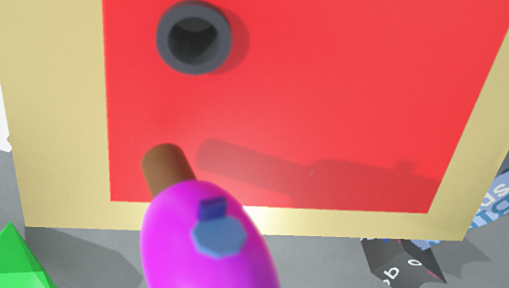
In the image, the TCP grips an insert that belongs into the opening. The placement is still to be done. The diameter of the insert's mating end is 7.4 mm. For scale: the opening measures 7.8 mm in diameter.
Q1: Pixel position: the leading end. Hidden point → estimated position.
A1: (162,159)
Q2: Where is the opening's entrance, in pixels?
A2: (193,41)
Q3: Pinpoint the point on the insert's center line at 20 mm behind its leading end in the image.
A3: (203,253)
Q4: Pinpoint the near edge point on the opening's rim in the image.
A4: (195,17)
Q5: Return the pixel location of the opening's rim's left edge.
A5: (167,39)
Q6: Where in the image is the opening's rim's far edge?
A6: (192,64)
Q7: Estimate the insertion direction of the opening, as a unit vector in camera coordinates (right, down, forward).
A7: [-0.06, -0.59, 0.81]
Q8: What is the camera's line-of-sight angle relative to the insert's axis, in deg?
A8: 44.5 degrees
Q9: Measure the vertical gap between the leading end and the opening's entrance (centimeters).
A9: 0.33 cm
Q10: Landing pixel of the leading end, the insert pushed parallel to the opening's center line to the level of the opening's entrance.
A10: (163,147)
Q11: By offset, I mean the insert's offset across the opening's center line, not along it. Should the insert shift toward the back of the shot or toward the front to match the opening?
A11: Toward the front
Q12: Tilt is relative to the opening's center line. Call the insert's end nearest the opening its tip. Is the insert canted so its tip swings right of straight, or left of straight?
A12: Left
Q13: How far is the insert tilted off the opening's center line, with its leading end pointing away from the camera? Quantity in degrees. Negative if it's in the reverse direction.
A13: -3.1
